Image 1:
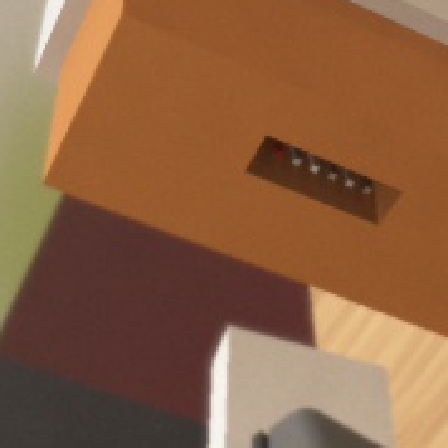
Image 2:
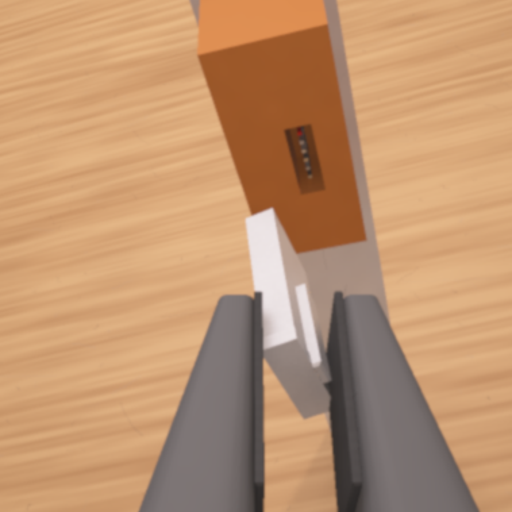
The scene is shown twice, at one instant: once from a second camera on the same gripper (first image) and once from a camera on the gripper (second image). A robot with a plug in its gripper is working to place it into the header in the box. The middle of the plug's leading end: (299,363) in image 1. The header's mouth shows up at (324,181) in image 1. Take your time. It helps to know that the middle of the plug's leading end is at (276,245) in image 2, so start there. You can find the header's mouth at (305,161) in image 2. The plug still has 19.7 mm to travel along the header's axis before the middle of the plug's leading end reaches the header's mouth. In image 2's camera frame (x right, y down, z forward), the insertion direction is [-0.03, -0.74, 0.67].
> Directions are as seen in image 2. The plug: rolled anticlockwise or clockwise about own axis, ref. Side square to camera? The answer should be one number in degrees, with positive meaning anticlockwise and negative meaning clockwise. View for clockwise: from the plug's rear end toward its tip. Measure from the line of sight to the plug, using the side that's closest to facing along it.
+14

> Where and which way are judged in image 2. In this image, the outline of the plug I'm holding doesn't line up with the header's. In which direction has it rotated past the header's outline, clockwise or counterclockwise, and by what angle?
Counterclockwise, 9°.

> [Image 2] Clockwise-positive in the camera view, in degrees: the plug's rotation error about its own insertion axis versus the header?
-9°

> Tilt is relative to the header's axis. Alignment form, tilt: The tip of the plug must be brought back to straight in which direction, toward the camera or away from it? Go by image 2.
The tip must be brought back 4° toward the camera.

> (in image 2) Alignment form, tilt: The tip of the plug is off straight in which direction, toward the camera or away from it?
The tip is off straight by 4° away from the camera.

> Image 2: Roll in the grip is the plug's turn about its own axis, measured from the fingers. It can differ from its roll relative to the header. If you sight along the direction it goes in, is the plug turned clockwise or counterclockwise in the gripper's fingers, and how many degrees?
Counterclockwise, 23 degrees

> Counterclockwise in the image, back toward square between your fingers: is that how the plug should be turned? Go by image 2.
No

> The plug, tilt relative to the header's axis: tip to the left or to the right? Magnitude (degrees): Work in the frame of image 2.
4 degrees left

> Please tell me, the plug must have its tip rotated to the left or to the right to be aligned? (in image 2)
To the right.

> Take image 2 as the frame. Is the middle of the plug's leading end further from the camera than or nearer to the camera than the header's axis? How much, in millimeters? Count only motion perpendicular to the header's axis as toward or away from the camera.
0.6 mm further
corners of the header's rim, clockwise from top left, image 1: (266,134), (403,191), (378,225), (244,171)
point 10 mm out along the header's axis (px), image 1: (329,247)
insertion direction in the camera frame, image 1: [0.01, -0.73, 0.68]
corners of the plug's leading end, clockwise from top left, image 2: (245,217), (272,207), (305,271), (280,280)
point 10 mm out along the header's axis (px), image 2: (310,198)
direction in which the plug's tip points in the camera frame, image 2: [-0.09, -0.68, 0.73]
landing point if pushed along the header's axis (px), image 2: (271,167)
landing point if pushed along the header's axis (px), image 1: (292,226)

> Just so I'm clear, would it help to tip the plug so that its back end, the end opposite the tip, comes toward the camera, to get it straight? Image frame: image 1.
No

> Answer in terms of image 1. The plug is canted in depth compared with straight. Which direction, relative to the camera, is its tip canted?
Away from the camera
